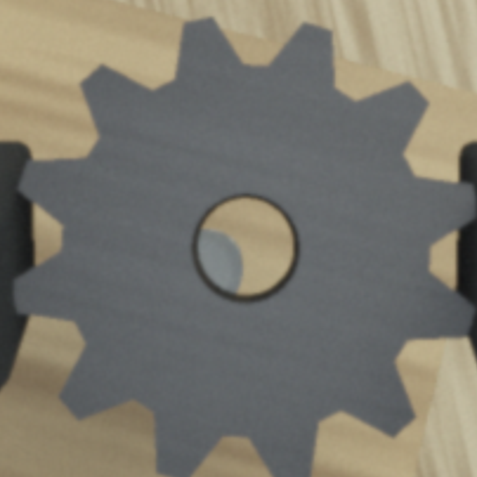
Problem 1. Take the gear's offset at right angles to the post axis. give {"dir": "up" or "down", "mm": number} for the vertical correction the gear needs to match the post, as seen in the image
{"dir": "down", "mm": 2}
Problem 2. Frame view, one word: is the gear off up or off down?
up
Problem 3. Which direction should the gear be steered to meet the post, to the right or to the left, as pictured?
It should be steered to the left.
